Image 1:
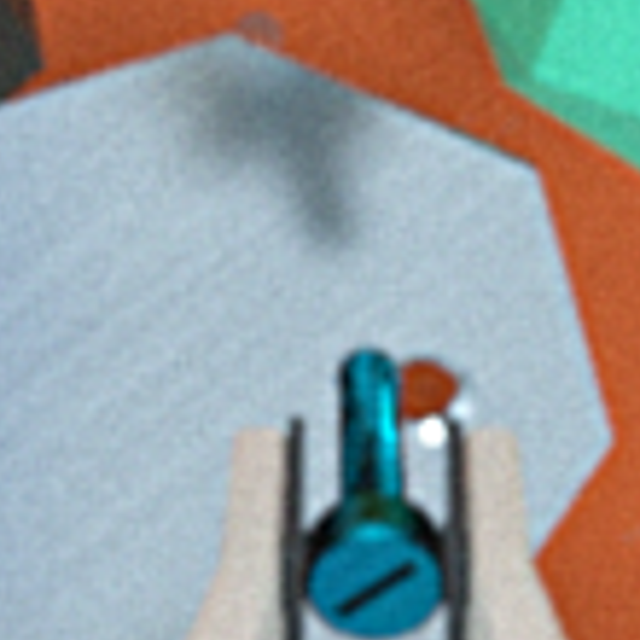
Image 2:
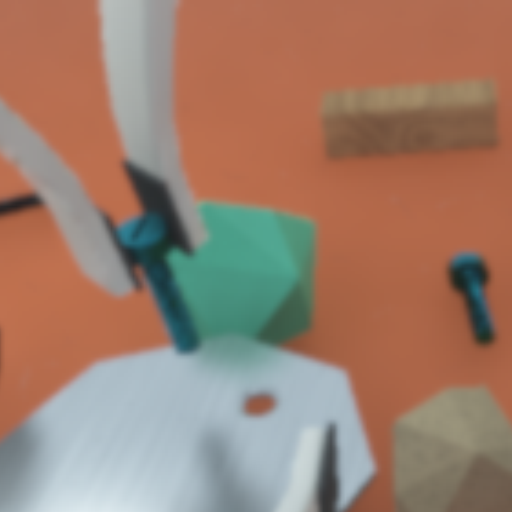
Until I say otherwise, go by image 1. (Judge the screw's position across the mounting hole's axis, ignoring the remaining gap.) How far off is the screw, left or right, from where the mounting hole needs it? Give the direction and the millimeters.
4.5 mm left
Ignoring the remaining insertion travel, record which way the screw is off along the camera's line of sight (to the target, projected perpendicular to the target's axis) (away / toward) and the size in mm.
Toward, 13.4 mm
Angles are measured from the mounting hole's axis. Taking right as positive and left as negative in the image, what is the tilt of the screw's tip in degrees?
6°
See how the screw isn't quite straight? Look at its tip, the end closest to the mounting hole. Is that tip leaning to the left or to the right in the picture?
Right
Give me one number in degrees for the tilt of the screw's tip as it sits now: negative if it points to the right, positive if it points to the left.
-6°
